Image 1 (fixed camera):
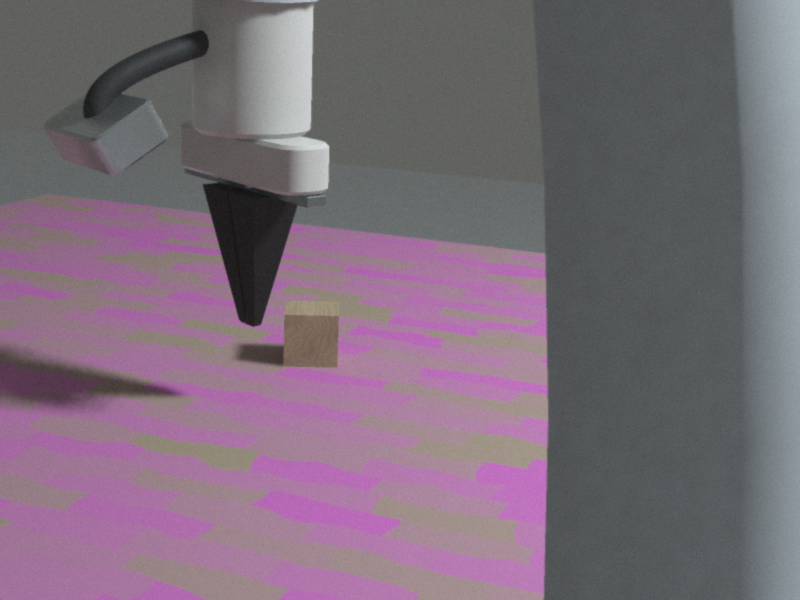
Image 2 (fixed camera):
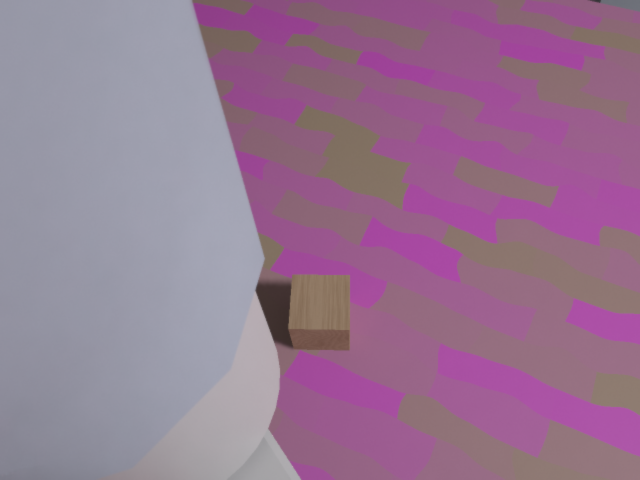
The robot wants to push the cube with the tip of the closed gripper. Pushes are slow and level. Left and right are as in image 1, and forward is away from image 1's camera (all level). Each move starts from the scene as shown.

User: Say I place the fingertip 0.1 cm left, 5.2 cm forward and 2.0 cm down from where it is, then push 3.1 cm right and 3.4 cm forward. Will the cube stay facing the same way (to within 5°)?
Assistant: Yes.

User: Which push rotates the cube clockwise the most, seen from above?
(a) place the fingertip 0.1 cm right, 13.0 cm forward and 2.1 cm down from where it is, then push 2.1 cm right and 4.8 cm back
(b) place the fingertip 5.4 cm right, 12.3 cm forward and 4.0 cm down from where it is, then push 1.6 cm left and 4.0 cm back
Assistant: (b)

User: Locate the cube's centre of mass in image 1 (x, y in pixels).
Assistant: (311, 333)
